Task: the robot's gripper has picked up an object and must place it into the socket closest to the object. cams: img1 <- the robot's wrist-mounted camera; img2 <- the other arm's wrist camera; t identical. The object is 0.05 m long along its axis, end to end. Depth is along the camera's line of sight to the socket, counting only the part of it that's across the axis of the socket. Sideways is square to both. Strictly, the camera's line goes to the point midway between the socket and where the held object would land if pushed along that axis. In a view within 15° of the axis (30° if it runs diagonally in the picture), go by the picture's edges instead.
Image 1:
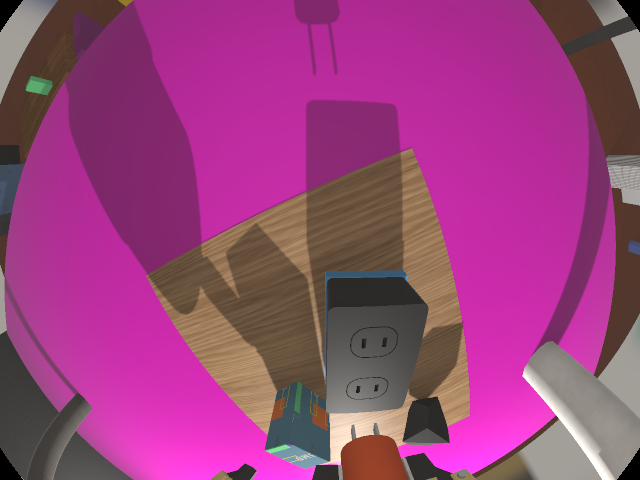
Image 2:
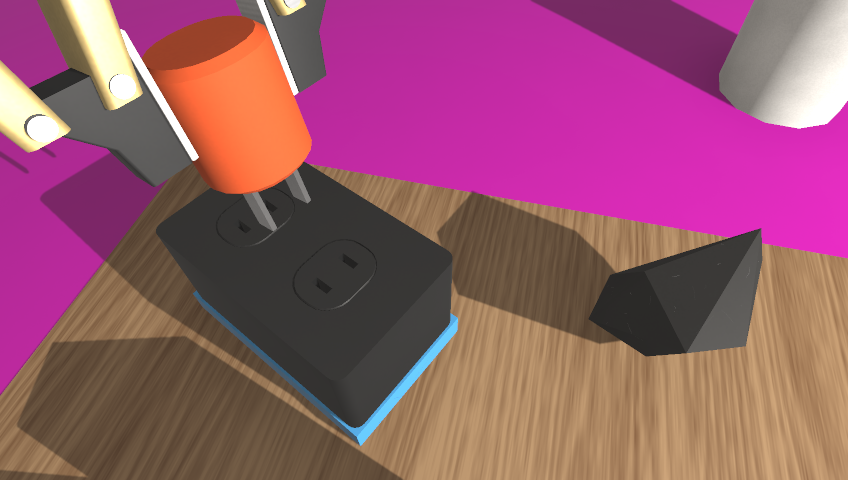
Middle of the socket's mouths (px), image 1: (367, 388)
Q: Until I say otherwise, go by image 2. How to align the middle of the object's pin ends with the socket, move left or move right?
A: Right
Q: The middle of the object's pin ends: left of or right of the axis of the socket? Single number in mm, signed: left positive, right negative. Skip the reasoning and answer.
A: +8.4
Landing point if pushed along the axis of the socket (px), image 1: (357, 385)
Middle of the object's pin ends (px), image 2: (286, 212)
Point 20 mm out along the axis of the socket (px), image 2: (324, 236)
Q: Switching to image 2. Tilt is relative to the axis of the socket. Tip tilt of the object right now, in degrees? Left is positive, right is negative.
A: -6°
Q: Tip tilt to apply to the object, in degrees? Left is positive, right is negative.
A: +6°
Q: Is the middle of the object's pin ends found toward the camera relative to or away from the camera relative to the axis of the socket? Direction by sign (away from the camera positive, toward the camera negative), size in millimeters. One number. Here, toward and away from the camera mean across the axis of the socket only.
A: -0.1
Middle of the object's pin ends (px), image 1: (363, 427)
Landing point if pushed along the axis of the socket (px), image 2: (310, 281)
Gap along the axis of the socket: 35.3 mm
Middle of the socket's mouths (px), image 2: (335, 272)
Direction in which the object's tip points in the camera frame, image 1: [0.02, -0.01, 1.00]
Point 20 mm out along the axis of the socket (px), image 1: (371, 410)
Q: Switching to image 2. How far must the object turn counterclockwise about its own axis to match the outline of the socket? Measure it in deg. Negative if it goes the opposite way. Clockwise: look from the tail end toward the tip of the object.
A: 0
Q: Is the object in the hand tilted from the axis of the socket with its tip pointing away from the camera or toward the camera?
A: Toward
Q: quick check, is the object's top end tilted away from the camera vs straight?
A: yes
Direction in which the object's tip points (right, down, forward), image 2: [0.18, 0.69, 0.70]
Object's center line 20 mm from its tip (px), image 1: (368, 452)
